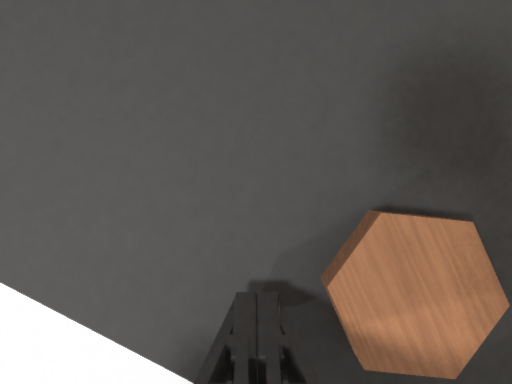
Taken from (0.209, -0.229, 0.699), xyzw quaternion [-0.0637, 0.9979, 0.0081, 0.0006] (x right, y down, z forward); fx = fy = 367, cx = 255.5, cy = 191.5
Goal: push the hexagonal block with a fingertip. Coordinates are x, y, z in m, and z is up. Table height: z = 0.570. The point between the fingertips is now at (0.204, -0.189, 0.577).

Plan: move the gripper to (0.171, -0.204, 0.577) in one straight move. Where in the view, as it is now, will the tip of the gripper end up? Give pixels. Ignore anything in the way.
(360, 276)

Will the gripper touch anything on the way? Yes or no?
Yes

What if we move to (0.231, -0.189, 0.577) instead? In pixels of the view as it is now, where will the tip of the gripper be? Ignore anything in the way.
(175, 296)

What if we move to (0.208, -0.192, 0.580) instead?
(245, 297)

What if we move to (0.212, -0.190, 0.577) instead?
(234, 301)
